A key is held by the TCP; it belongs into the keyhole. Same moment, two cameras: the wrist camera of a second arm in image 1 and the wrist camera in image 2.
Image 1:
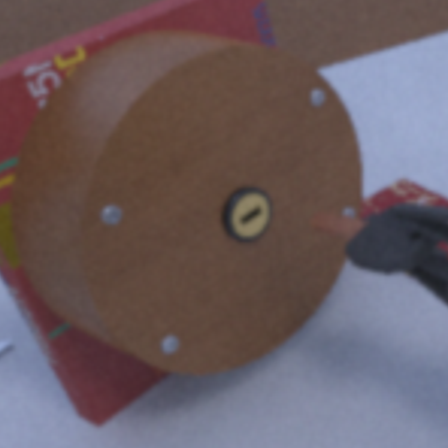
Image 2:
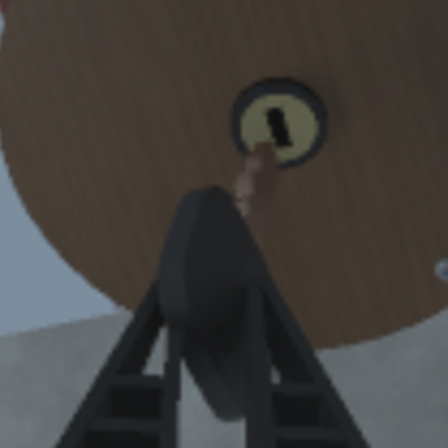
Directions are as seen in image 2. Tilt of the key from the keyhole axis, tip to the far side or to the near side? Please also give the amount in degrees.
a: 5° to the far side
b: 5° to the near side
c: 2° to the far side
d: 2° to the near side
b
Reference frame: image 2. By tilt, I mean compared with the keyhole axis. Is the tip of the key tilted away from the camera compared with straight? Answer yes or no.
no
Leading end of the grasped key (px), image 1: [314, 219]
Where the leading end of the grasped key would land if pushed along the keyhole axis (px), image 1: [268, 204]
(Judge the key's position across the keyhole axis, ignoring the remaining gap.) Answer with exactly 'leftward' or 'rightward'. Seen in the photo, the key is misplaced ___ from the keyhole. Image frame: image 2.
leftward
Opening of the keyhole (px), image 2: [278, 128]
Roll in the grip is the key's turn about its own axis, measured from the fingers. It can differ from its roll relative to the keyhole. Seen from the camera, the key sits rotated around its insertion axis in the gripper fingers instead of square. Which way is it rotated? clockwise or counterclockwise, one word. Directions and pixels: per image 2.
counterclockwise
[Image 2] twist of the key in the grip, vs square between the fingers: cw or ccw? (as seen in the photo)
ccw
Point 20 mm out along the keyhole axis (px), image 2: [276, 184]
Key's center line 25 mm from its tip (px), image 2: [239, 243]
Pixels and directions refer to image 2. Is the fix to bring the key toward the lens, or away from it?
Away from the lens, 7 mm.
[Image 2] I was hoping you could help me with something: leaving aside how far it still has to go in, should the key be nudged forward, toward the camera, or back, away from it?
back
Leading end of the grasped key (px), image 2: [266, 147]
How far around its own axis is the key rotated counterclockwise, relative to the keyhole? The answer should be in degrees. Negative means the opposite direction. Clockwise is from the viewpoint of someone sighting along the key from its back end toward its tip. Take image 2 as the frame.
7
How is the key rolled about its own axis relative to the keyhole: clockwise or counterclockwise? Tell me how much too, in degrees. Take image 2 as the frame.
7° counterclockwise
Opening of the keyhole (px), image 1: [251, 215]
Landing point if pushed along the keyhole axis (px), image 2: [268, 92]
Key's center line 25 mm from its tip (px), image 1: [368, 230]
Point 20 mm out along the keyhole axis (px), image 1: [295, 230]
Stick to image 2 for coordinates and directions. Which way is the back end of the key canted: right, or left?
It's canted left.
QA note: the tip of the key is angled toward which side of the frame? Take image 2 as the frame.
Right
